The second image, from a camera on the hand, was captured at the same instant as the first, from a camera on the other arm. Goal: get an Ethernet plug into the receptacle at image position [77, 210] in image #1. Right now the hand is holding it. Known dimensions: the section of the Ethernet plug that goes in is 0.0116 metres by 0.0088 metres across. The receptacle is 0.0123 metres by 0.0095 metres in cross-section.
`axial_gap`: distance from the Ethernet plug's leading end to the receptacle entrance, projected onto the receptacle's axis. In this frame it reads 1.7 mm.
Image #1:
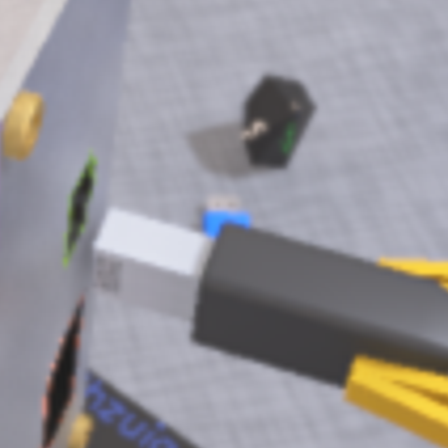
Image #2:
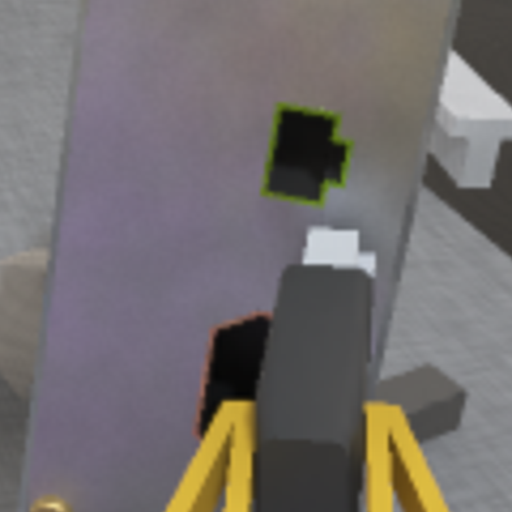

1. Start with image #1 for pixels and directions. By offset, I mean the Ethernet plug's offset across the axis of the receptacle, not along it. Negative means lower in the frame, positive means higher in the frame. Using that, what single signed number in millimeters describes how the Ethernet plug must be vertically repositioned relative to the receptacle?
+4 mm
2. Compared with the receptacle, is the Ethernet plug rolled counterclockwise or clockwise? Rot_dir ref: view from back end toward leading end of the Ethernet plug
Counterclockwise
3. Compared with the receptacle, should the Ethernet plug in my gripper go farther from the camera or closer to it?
It should go closer to the camera.
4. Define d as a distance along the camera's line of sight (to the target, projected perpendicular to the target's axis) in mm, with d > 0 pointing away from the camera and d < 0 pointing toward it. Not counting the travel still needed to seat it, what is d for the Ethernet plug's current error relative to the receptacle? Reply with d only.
16
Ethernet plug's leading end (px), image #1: (100, 250)
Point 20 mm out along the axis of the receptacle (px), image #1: (230, 254)
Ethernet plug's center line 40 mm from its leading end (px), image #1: (389, 336)
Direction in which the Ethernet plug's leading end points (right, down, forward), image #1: [-0.93, -0.30, 0.22]
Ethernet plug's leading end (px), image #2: (333, 267)
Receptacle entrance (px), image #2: (300, 155)
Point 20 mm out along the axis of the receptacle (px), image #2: (286, 222)
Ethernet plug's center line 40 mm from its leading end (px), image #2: (309, 445)
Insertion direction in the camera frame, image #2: [0.09, -0.32, 0.94]
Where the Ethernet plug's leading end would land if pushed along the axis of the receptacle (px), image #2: (334, 261)
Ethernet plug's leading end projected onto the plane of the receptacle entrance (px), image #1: (88, 247)
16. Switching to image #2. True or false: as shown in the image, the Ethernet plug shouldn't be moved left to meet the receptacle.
False
